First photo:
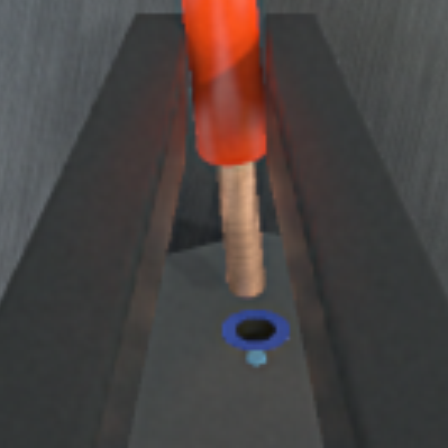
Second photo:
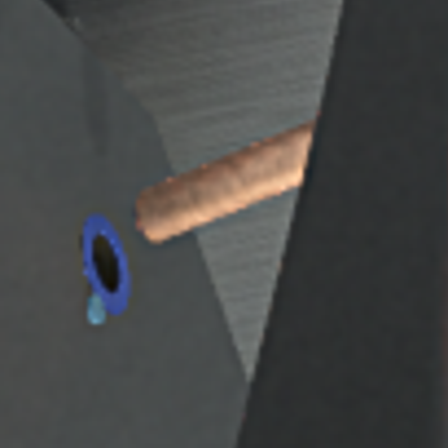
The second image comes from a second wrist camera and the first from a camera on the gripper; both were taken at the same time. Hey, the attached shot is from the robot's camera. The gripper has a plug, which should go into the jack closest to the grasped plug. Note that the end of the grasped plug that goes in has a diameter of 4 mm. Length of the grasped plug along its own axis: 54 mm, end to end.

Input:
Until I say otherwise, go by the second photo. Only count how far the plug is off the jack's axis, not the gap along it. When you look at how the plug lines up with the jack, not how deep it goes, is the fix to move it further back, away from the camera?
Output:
No

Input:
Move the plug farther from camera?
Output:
No

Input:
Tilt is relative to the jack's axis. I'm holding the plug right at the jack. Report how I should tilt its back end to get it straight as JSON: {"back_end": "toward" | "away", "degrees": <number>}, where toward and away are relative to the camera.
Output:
{"back_end": "away", "degrees": 5}

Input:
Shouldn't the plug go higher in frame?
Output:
No

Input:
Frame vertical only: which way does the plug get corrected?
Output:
Toward the bottom
